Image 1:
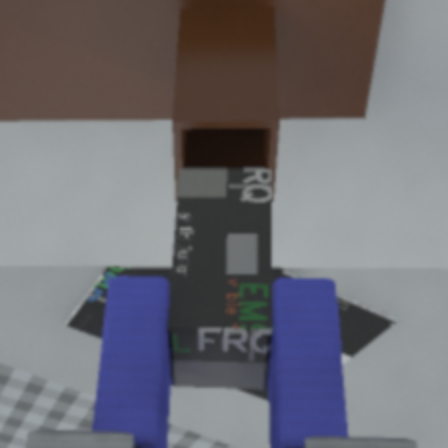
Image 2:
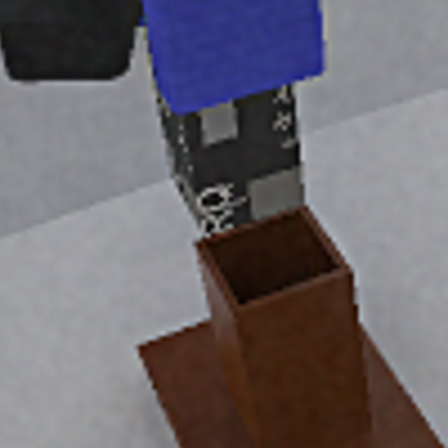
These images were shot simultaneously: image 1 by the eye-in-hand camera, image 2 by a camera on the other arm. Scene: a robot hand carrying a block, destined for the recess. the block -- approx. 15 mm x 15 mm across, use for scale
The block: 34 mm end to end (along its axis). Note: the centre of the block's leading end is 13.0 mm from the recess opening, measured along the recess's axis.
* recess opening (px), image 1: [225, 163]
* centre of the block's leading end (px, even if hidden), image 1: [224, 199]
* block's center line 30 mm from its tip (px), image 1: [219, 339]
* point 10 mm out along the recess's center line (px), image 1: [224, 201]
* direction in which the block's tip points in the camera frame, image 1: [0.07, -0.81, 0.59]
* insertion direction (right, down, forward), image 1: [0.06, -0.79, 0.61]
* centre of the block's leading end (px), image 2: [237, 194]
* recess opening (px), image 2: [270, 255]
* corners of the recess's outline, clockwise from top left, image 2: [204, 243], [299, 210], [340, 268], [239, 305]
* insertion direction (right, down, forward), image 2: [0.04, 0.72, 0.69]
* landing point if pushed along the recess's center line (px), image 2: [250, 263]
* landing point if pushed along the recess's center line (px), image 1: [225, 149]

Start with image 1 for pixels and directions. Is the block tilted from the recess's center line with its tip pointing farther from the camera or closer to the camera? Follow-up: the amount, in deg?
closer, 1°

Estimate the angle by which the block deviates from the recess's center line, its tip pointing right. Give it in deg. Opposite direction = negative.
1

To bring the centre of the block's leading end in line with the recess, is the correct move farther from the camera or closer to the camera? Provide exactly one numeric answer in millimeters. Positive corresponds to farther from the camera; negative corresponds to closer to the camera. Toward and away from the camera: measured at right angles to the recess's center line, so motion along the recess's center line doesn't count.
3.2

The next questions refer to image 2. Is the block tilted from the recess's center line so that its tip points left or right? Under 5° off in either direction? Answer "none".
none
